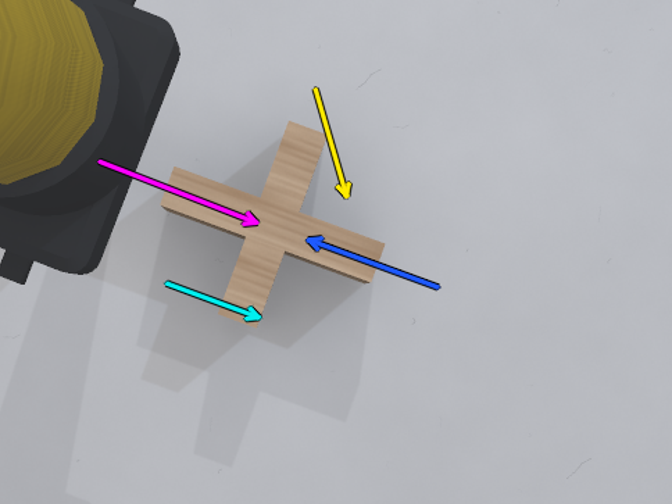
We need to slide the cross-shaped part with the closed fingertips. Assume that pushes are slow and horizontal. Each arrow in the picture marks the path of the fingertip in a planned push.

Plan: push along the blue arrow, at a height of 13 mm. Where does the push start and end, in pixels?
From [437, 287] to [309, 240]

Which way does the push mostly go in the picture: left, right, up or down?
left

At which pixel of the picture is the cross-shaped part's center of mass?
[272, 226]

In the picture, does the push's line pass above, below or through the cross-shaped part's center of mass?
Through it

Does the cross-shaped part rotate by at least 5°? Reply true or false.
false
